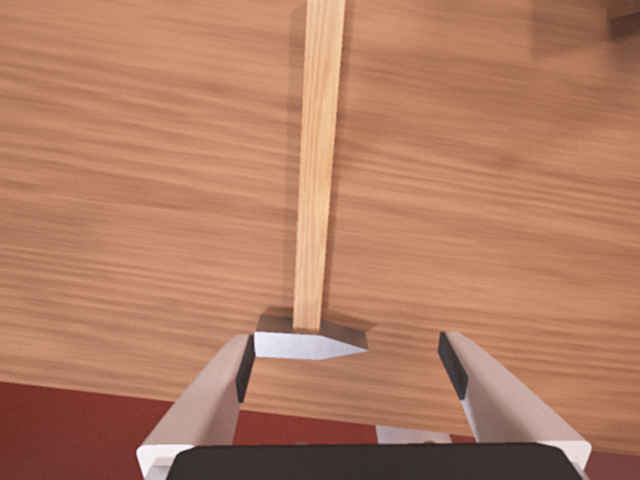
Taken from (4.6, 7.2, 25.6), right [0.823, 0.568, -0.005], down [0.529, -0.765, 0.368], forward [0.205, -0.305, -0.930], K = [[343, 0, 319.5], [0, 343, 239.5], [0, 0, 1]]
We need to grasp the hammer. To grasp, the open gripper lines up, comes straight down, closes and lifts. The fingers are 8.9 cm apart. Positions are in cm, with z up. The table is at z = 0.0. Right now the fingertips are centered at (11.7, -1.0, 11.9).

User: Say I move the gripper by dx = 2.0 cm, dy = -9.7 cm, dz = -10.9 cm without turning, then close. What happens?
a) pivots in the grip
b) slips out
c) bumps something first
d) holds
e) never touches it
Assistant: c

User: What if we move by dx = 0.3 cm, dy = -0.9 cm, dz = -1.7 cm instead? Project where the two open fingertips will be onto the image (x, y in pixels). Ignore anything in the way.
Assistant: (257, 337) and (421, 335)
